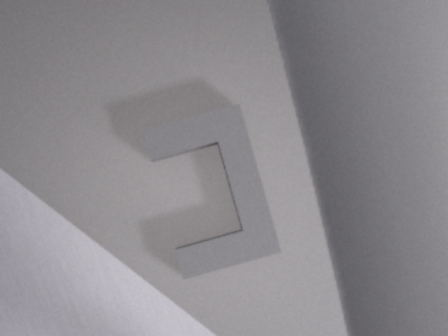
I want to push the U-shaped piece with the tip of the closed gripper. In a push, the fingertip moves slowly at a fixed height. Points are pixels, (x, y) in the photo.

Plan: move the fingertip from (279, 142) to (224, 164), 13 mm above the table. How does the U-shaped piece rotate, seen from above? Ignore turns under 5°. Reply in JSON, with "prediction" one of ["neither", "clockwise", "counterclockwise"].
{"prediction": "counterclockwise"}
